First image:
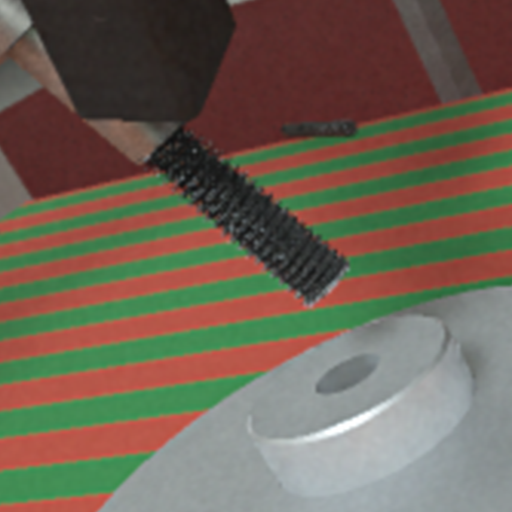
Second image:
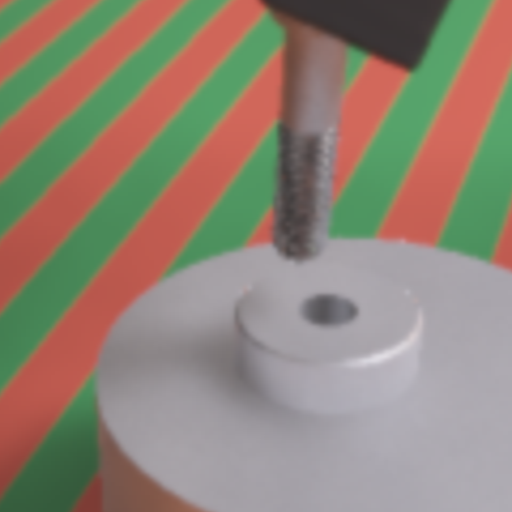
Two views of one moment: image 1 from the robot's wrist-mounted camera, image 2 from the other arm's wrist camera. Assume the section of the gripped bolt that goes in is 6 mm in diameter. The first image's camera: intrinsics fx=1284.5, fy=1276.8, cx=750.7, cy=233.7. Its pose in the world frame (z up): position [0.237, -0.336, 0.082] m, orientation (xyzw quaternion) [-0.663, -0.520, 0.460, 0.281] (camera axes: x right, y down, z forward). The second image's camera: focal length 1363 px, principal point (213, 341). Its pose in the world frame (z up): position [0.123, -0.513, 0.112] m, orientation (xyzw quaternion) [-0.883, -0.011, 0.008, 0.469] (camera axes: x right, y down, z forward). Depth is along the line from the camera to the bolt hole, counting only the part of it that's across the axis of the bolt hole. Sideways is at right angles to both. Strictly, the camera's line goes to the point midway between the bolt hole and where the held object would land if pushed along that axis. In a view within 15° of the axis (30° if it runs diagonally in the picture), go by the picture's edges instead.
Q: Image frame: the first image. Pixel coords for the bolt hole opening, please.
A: (347, 373)

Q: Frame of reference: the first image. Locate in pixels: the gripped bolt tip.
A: (329, 284)

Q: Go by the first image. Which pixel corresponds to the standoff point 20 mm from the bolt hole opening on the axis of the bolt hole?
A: (245, 191)

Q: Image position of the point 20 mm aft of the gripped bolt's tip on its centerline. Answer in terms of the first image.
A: (156, 136)

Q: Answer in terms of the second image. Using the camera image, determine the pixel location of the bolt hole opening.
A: (328, 310)

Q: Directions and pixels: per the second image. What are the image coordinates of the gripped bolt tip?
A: (299, 241)

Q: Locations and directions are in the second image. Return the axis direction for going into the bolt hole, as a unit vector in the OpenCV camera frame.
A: [0.00, 0.83, 0.56]

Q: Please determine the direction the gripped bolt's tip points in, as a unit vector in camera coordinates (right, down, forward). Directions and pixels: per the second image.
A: [0.00, 0.56, 0.83]

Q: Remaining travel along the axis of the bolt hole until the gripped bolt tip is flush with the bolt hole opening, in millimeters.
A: 7.9 mm

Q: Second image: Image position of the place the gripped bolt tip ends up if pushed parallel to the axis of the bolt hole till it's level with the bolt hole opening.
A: (296, 304)

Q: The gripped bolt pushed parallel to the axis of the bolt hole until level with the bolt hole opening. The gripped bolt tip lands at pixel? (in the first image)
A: (366, 352)

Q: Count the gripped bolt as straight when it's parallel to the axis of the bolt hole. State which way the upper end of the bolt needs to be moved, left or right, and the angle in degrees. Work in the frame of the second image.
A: Left, 2 degrees

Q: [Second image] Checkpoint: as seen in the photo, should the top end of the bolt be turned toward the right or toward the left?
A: left

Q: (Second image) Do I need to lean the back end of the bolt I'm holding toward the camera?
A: No.

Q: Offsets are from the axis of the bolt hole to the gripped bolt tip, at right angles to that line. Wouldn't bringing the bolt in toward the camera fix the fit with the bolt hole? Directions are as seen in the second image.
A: Yes

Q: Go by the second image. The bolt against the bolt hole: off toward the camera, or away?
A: away

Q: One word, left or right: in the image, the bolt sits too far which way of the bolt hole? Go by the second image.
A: left

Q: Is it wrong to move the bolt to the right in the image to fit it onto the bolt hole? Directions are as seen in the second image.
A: No
